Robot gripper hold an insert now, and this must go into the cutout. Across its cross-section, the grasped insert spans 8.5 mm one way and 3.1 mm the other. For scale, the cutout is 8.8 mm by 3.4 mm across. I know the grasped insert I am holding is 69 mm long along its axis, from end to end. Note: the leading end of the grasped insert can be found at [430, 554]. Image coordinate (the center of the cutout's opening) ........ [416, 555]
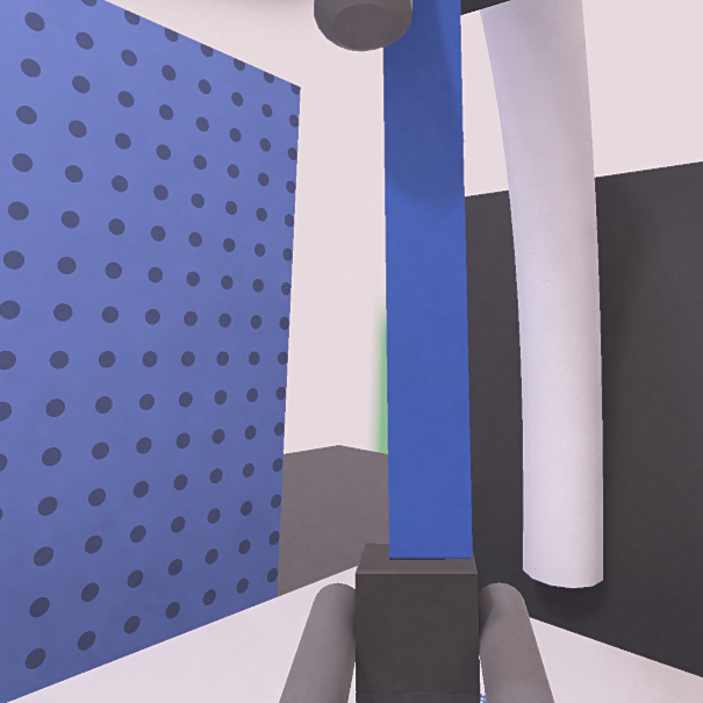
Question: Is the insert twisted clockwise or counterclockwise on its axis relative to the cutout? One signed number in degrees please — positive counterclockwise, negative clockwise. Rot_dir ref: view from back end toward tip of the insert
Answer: 1
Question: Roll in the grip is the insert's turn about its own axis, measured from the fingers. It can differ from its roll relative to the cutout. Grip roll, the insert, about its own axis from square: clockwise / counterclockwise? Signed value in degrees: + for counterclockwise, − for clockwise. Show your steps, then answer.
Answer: Across its tip, its midline runs from [389, 554] to [471, 554]
Square in the fingers, that would run from [392, 549] to [470, 559]
So it's rolled about 19° counterclockwise
Answer: 19
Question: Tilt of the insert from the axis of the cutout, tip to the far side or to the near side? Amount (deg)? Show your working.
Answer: If it were straight, the insert would be seen about 71° from end-on
It's seen about 70° from end-on
Its back end leans 71 - 70 = 1° to the near side, so its tip points to the far side
Answer: 1° to the far side
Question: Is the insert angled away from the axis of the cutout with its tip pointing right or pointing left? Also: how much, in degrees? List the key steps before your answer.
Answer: Tip at [430, 554]
50 mm back along its center line: [422, 86]
If it were straight, that would be at [422, 91]
The difference has a component of 0.4 px right
At about 9.02 px/mm, that's 0.4 / 9.02 = 0.0 mm
Its back end leans asin(0.0 / 50) = 0° that way
Answer: 0°
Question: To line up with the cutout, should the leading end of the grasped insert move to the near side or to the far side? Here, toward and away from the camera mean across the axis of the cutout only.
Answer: Far side
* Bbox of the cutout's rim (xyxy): [388, 552, 445, 559]
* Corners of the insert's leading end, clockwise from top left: [390, 549], [470, 548], [472, 559], [389, 560]
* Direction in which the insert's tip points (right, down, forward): [0.01, 1.00, -0.07]
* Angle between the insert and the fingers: 24°
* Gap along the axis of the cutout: 11.5 mm
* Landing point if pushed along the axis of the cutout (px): [432, 670]
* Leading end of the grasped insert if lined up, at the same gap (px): [415, 480]
